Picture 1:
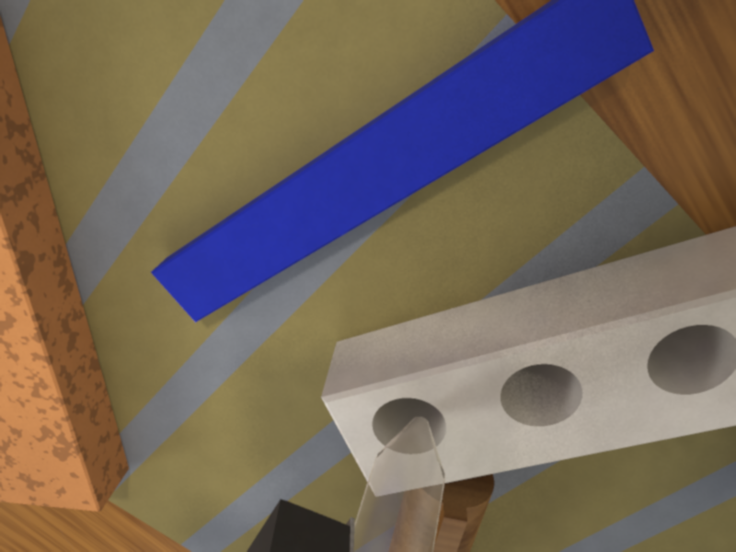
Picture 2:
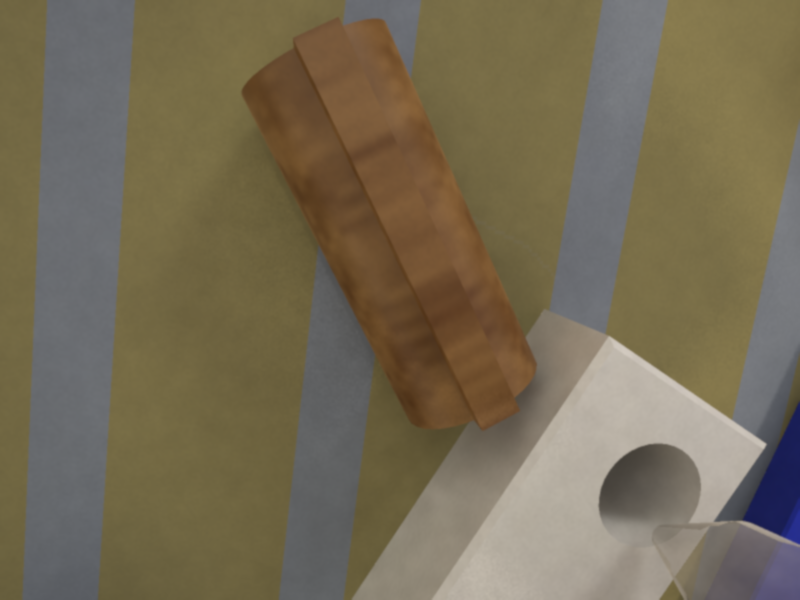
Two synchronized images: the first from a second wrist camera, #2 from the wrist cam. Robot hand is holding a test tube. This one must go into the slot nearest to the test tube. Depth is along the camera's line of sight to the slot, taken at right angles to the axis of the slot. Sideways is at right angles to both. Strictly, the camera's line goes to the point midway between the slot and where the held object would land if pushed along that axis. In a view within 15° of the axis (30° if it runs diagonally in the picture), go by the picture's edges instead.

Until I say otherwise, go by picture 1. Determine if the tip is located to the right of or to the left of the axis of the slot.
Right

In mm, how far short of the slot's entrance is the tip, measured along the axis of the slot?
3.1 mm

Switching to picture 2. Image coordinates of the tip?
[662, 536]

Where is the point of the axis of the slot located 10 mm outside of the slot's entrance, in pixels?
[691, 530]

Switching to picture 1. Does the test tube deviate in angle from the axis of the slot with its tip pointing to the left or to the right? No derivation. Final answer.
Right

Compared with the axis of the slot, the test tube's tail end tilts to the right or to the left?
Left

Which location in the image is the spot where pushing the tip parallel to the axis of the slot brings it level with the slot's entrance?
[420, 413]

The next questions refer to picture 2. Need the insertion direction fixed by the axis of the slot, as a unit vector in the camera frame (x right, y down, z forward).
[-0.16, -0.16, 0.97]

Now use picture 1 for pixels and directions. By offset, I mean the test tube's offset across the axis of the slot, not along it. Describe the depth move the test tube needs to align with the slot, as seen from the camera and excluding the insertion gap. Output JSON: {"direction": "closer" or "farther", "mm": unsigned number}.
{"direction": "farther", "mm": 4.5}

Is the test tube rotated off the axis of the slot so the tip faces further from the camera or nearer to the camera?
Nearer

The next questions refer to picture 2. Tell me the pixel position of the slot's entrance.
[650, 496]

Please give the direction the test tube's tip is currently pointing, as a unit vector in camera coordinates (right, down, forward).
[-0.24, 0.01, 0.97]

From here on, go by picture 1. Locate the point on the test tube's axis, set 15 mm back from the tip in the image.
[408, 475]

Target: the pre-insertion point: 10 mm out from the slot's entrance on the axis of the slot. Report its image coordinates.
[407, 458]

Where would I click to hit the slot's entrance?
[409, 426]

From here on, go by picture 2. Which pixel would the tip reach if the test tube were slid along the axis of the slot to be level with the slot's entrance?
[650, 525]

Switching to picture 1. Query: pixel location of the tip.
[420, 422]

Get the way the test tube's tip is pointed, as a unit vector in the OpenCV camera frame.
[0.26, -0.51, 0.82]

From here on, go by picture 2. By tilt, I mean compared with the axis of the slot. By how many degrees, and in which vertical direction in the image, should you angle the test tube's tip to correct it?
10.2° up
